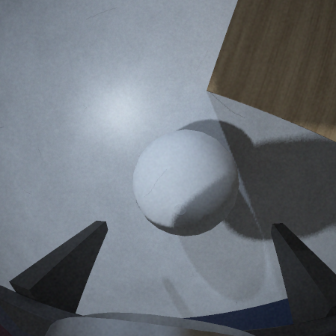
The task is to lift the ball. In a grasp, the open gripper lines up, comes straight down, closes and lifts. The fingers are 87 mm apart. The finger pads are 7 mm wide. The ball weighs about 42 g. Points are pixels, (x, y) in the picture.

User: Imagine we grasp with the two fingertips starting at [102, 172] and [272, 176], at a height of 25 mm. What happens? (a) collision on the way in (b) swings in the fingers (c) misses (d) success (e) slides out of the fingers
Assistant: d
